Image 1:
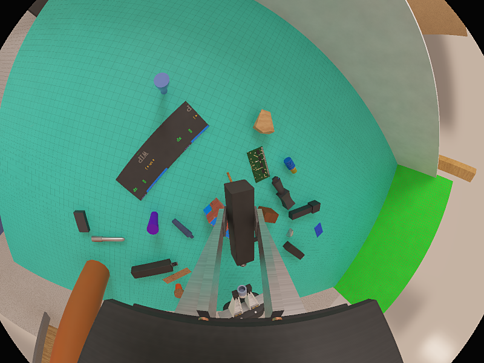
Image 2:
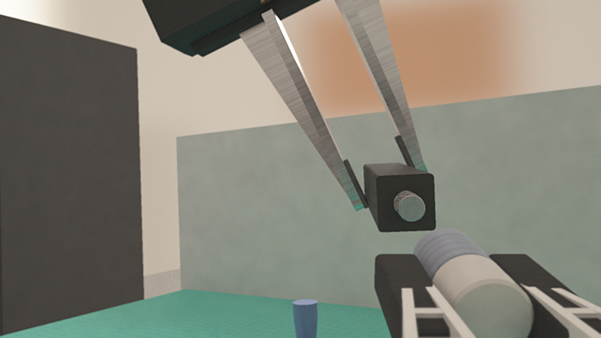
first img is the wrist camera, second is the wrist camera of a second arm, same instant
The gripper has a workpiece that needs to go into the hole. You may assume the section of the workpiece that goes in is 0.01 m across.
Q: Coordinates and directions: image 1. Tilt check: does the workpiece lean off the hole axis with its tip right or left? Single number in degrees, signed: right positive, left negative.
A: -1
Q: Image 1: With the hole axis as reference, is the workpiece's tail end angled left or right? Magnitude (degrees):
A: right, 1 degree
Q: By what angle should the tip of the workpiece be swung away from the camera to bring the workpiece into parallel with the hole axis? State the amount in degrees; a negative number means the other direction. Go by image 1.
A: 8
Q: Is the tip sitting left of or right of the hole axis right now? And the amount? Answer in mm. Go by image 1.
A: right, 5 mm
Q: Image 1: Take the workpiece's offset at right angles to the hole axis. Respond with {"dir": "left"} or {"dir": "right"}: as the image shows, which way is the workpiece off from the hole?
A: {"dir": "right"}
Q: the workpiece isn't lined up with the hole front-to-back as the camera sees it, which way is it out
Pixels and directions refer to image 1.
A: back, away from the camera
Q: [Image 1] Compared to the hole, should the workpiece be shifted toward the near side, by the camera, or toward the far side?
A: Toward the near side, 9 mm.
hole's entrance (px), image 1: (241, 289)
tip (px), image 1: (242, 264)
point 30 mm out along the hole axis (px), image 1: (241, 282)
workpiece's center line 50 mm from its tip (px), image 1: (241, 237)
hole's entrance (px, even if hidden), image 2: (444, 259)
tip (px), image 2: (411, 208)
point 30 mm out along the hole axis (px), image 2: (415, 222)
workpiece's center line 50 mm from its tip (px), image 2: (395, 193)
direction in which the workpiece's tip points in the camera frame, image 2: [-0.07, 0.06, -1.00]
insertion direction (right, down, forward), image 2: [0.00, 0.18, -0.98]
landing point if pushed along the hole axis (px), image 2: (476, 287)
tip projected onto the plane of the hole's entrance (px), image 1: (244, 283)
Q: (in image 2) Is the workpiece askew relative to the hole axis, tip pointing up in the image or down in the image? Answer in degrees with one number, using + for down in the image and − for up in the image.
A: -7
